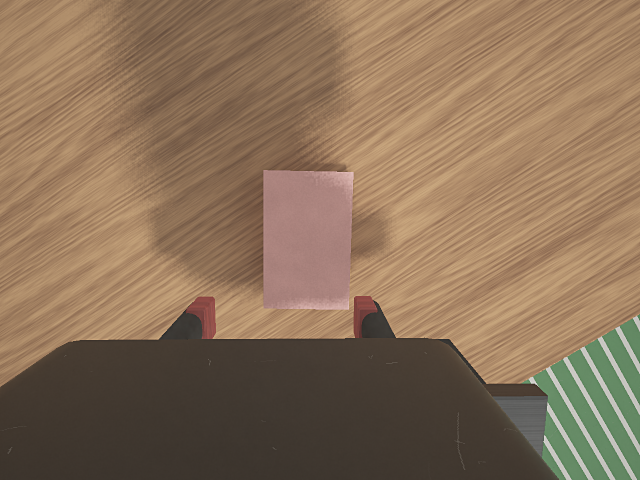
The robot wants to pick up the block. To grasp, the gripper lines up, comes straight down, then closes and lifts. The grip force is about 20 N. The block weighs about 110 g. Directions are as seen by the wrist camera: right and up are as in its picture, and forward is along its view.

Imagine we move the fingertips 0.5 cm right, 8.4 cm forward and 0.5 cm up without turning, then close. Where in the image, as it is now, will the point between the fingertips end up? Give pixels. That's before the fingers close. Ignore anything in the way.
[305, 280]

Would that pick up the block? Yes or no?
Yes

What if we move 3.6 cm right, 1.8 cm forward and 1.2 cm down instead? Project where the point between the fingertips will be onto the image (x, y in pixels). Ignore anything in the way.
[372, 336]

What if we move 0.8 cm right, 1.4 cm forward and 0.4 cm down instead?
[306, 319]

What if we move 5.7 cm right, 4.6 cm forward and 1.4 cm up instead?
[407, 269]

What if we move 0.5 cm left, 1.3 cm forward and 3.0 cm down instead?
[274, 381]
